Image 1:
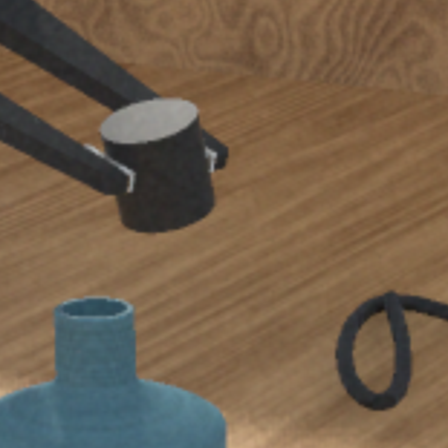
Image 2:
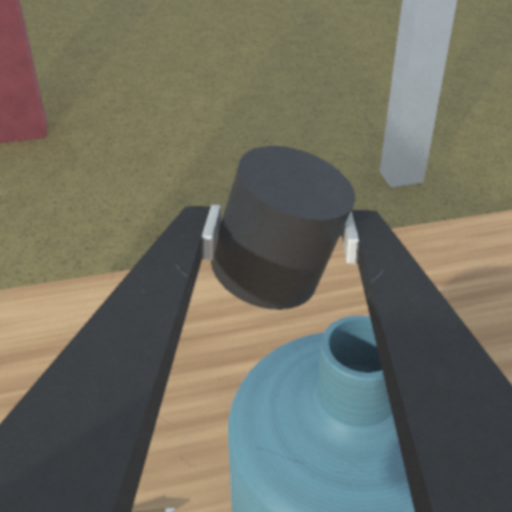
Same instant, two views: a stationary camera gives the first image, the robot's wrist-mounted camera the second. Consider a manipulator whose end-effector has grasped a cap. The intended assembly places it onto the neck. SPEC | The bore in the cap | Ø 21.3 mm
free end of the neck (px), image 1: (94, 308)
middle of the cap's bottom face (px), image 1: (168, 210)
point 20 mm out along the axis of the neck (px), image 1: (92, 232)
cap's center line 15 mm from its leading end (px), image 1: (156, 158)
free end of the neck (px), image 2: (363, 345)
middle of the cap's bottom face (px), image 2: (264, 269)
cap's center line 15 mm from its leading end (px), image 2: (282, 219)
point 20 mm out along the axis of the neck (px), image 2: (372, 284)
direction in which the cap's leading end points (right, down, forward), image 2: [-0.28, 0.77, 0.57]
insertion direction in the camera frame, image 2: [-0.01, 0.80, 0.60]
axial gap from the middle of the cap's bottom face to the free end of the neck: 21 mm
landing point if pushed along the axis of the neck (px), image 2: (263, 334)
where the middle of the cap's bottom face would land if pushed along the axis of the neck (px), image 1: (169, 290)

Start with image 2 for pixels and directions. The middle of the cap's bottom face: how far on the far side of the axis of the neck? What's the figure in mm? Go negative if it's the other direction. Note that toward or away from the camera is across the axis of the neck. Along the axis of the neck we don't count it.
1

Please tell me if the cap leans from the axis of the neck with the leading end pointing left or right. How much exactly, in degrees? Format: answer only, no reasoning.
15 degrees left

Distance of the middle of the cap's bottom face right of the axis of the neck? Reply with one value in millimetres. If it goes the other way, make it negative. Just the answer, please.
-25
